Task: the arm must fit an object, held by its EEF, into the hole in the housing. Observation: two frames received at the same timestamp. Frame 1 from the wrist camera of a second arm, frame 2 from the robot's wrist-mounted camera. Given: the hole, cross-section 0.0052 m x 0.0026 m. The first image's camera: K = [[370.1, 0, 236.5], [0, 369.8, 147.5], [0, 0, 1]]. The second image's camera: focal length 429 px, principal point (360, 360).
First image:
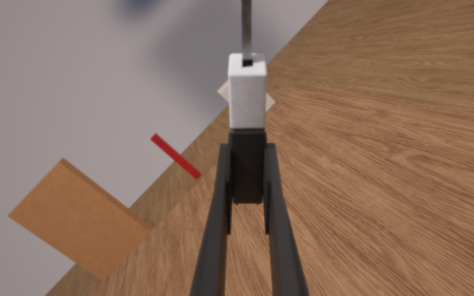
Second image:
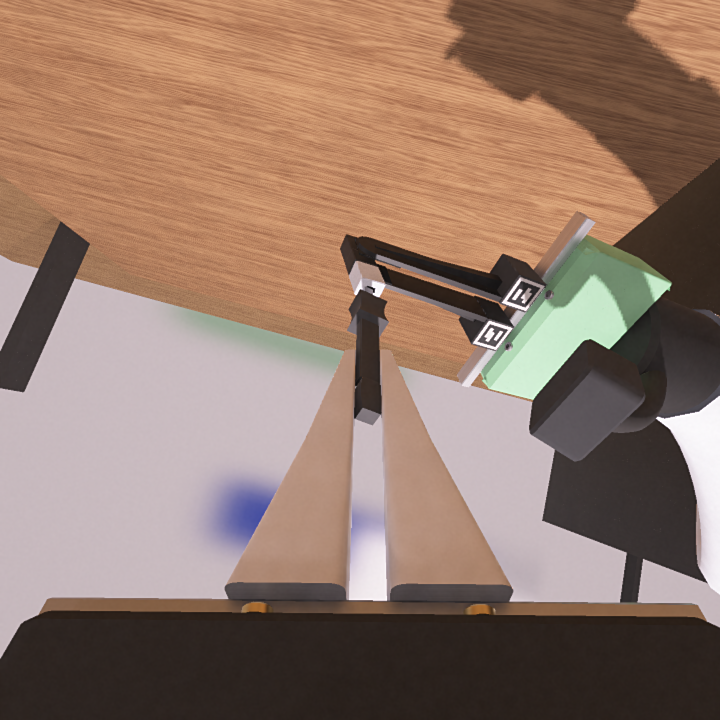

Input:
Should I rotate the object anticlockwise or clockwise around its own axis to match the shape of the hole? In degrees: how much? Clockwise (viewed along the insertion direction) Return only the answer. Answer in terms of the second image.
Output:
3° anticlockwise
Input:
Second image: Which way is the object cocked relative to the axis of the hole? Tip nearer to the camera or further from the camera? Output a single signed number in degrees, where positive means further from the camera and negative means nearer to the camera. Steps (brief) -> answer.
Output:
Tip at (367, 289)
50 mm back along its center line: (367, 365)
If it were straight, that would be at (399, 373)
The difference has a component of 15.8 px nearer to the camera
At about 2.22 px/mm, that's 15.8 / 2.22 = 7.1 mm
Its rear end leans asin(7.1 / 50) = 8° that way, so its tip points further from the camera
Final answer: 8
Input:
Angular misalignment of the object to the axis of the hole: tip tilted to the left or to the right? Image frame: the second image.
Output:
right
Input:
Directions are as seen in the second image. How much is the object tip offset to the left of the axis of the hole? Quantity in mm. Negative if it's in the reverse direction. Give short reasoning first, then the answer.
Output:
Tip at (367, 289), hole at (370, 289)
Gap along the axis ≈ 0.6 mm
Pushed straight in, it lands at (367, 288)
Its miss has a component of 2.4 px to the left
Scale that way ≈ 2.46 px/mm
Offset = 2.4 / 2.46 = 1.0 mm
Final answer: 1.0
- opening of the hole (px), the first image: (247, 62)
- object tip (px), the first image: (247, 58)
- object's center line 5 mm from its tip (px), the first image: (246, 35)
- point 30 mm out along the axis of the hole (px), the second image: (387, 334)
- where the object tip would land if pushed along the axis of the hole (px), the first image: (247, 60)
